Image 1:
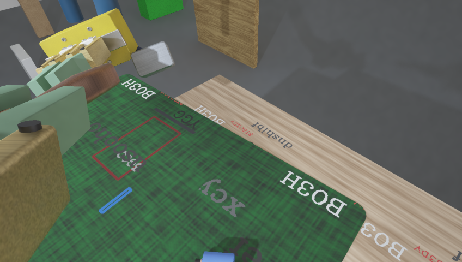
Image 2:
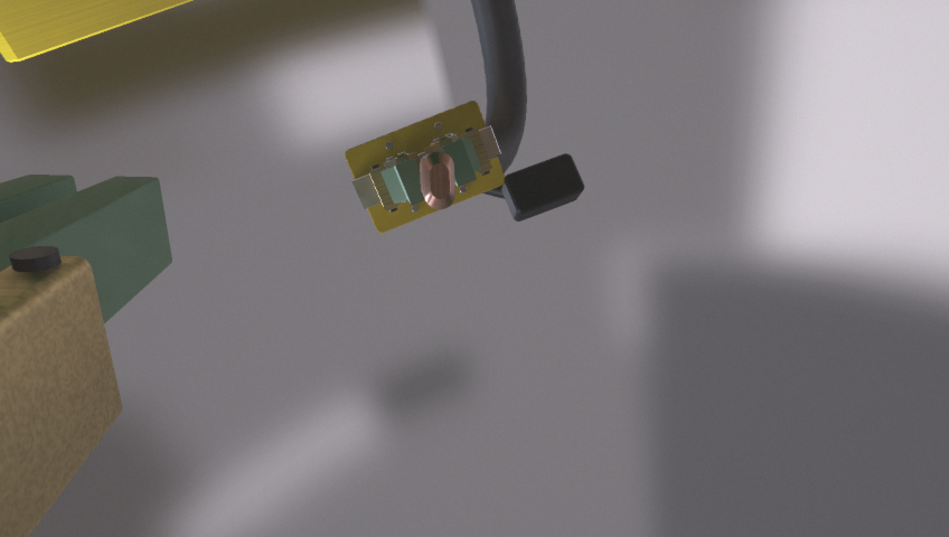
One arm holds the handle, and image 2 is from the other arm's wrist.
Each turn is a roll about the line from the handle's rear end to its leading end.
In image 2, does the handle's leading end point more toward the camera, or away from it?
toward
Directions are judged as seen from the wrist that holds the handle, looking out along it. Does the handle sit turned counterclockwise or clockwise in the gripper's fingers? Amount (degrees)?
counterclockwise, 19.4 degrees
